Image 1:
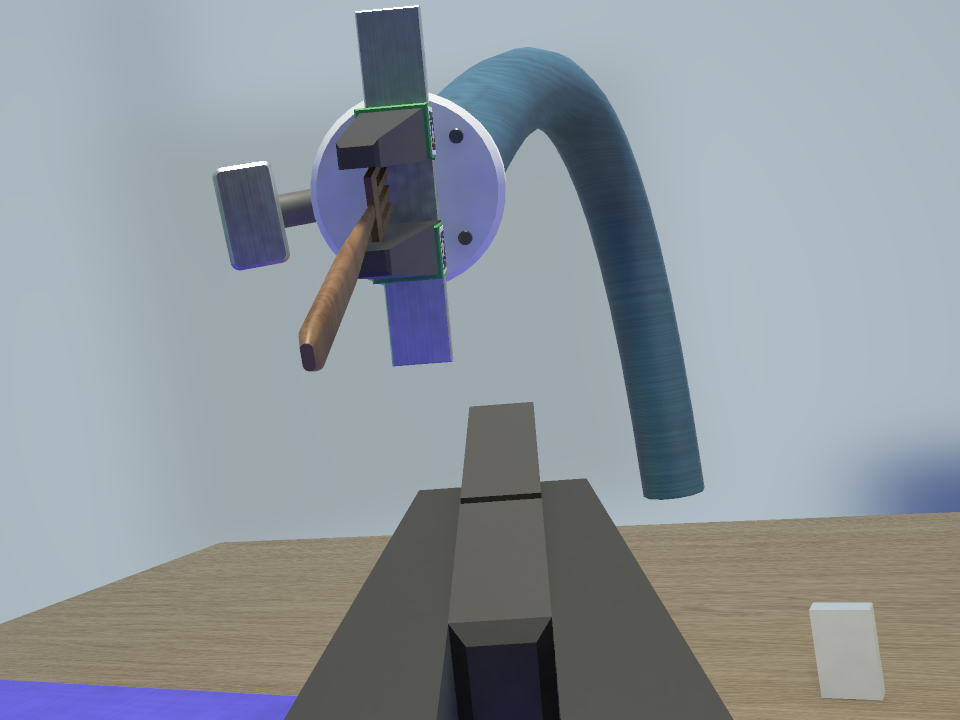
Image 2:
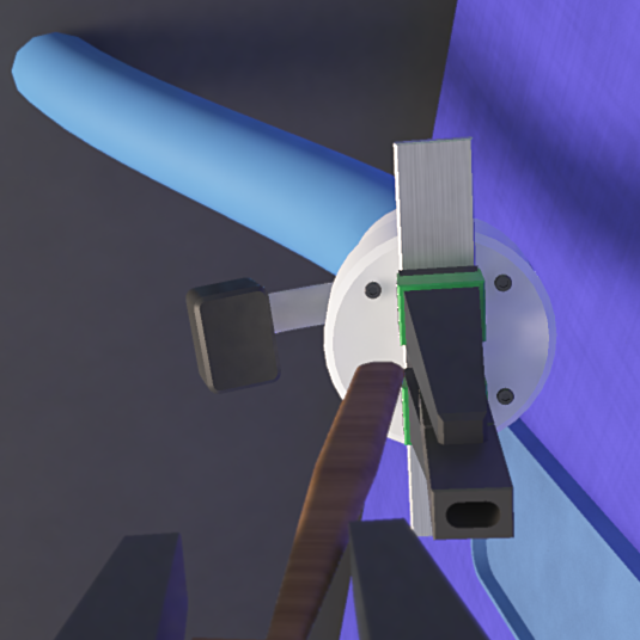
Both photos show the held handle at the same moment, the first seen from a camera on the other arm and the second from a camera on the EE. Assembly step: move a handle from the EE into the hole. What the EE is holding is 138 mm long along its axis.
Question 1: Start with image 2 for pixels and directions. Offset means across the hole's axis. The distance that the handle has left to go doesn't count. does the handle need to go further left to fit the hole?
no
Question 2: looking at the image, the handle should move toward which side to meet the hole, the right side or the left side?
the right side
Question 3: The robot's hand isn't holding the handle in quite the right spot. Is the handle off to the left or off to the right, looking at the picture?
It's off to the left.
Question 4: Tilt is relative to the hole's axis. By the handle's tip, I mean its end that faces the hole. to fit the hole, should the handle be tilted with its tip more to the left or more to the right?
left
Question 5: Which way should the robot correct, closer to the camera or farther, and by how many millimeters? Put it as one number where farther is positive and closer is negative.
+33.9 mm
